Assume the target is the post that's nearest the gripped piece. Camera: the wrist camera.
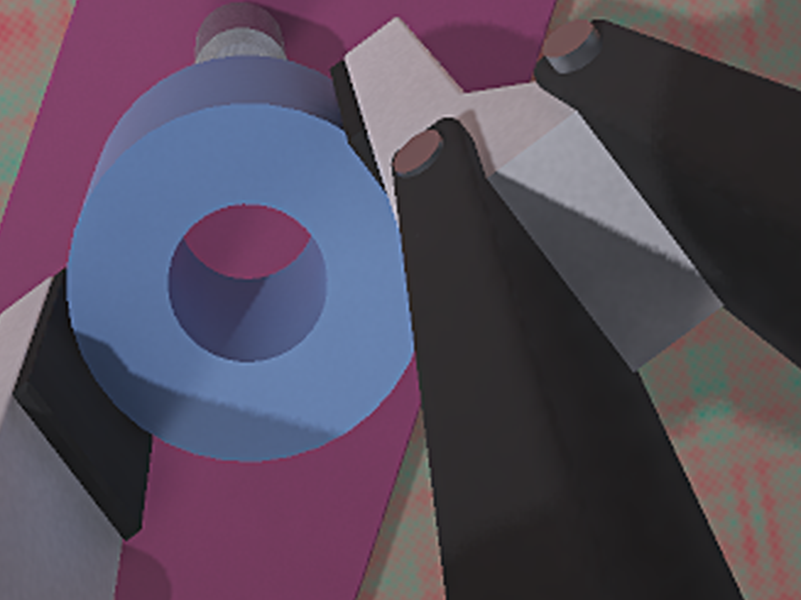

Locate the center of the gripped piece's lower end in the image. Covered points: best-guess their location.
(247, 210)
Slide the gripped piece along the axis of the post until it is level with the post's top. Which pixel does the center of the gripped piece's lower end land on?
(239, 85)
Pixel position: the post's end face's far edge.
(244, 117)
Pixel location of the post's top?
(241, 80)
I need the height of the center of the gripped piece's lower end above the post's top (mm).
42.4
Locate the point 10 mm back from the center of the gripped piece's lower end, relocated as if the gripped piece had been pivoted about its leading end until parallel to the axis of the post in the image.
(250, 254)
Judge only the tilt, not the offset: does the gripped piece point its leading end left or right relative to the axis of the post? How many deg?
2° right
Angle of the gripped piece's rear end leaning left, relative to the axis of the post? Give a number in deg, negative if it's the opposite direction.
2
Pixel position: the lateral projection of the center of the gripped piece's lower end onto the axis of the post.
(250, 203)
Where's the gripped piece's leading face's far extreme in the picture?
(257, 364)
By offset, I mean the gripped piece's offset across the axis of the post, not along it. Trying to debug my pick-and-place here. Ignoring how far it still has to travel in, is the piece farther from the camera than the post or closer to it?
Farther
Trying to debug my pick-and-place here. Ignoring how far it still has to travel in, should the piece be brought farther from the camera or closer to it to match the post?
Closer
